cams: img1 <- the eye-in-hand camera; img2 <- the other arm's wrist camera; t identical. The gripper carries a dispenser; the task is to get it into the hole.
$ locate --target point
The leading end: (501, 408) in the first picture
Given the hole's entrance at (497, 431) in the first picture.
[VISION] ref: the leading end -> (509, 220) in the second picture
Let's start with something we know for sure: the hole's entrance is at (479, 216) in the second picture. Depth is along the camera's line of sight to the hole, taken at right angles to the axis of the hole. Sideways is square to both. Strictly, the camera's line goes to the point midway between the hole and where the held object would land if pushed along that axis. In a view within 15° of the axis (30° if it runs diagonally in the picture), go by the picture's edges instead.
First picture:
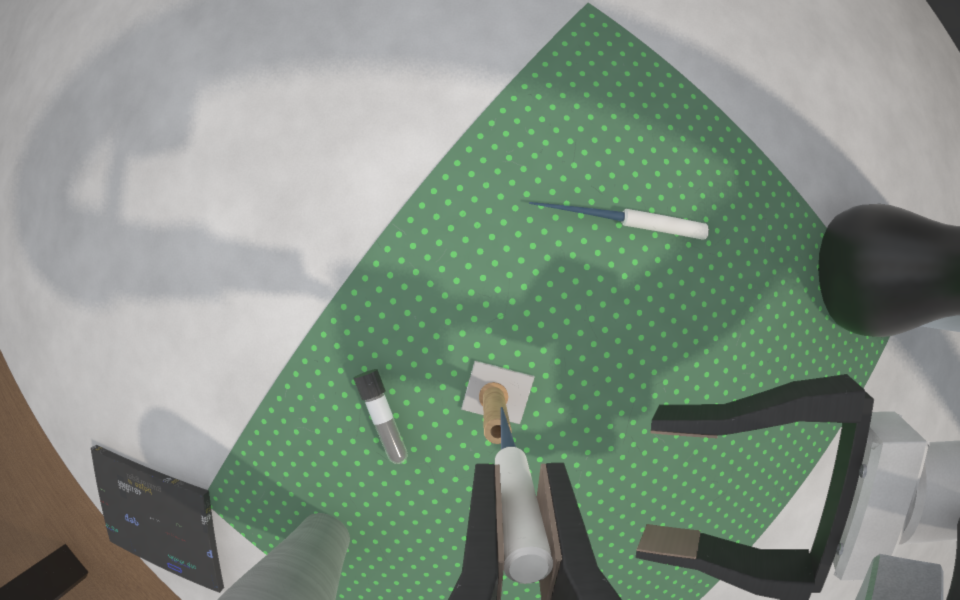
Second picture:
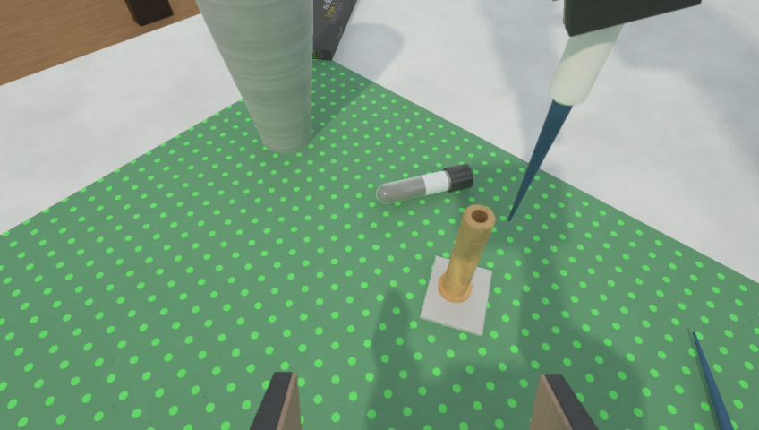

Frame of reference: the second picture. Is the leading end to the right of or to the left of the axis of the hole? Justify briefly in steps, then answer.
Leading end at (509, 220), hole at (479, 216)
Gap along the axis ≈ 0.2 mm
Pushed straight in, it lands at (508, 220)
Its miss has a component of 28.8 px to the right
Scale that way ≈ 3.04 px/mm
Offset = 28.8 / 3.04 = 9.5 mm
So: right
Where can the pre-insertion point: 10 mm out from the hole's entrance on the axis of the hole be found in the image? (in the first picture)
(498, 440)
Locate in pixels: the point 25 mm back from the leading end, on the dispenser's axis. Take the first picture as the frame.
(505, 430)
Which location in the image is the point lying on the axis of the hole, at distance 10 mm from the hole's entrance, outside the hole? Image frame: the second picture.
(486, 197)
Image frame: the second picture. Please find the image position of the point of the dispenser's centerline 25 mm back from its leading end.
(532, 168)
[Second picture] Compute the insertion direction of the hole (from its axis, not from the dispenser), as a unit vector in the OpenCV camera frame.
[-0.02, 0.61, 0.79]
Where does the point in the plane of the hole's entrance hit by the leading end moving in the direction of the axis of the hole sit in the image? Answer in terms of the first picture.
(501, 408)
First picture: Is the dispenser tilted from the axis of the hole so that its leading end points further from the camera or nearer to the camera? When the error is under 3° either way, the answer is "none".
none
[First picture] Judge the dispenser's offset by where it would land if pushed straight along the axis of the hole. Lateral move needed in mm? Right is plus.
-2.8 mm
